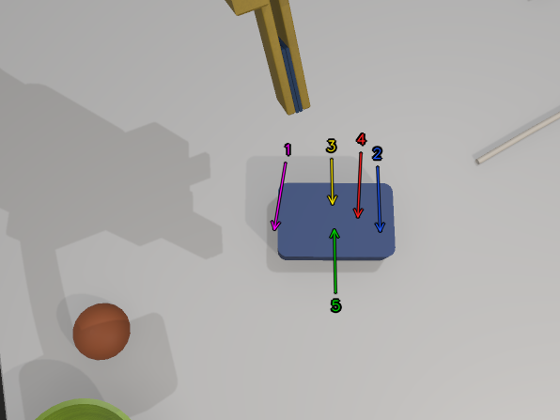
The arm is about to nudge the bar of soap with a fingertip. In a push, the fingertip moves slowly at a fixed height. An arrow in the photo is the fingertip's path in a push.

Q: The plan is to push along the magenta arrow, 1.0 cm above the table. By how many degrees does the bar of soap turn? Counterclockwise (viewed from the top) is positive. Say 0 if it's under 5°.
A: 33
